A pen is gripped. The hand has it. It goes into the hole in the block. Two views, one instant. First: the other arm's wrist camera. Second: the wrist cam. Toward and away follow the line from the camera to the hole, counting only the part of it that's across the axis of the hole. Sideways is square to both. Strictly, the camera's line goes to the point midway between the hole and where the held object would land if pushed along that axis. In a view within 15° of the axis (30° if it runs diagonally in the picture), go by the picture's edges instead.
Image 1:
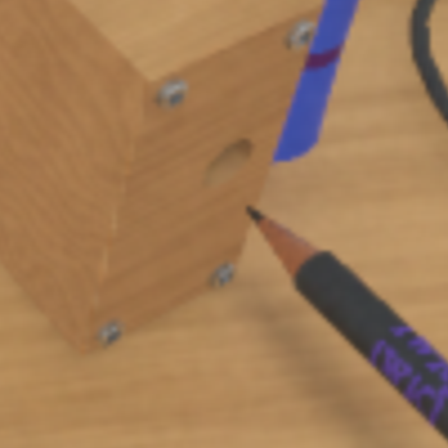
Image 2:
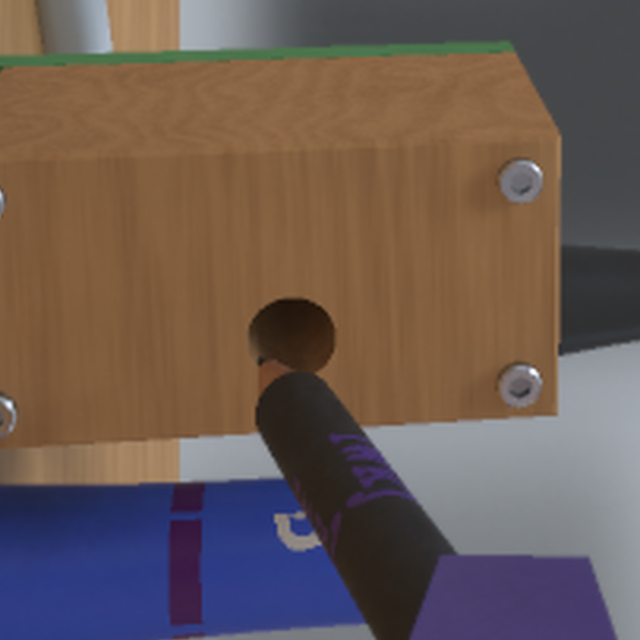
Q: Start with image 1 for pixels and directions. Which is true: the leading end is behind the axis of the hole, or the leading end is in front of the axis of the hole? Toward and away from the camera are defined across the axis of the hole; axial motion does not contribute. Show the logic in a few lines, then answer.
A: Image 1: leading end at (247, 207), hole at (227, 163)
Image 2: leading end at (261, 359), hole at (291, 339)
Let g be the gap along the axis, d the offset away from image 1's camera, and s the offset to the right in image 1
s ≈ -3.1 mm
In image 1 it looks 8.2 mm out along the axis: 0.91 g + 0.42 d = 8.2
In image 2 it looks -3.6 mm across the axis (right is positive): -0.77 d + 0.63 s = -3.6
Solving: g = 8.0 mm, d = 2.1 mm
Answer: Behind
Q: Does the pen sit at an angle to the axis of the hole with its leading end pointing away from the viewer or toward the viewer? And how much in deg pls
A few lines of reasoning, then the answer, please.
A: If it were straight, the pen would be seen about 67° from end-on
It's seen about 52° from end-on
Its rear end leans 67 - 52 = 15° toward the viewer, so its leading end points away from the viewer
Answer: Away, 15°
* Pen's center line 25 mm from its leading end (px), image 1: (332, 289)
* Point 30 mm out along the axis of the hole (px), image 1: (341, 276)
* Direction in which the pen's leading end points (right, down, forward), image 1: [-0.39, -0.52, 0.76]
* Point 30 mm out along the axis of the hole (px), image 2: (288, 457)
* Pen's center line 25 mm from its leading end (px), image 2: (305, 426)
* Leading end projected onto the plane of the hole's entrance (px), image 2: (263, 332)
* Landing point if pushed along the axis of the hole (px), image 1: (219, 178)
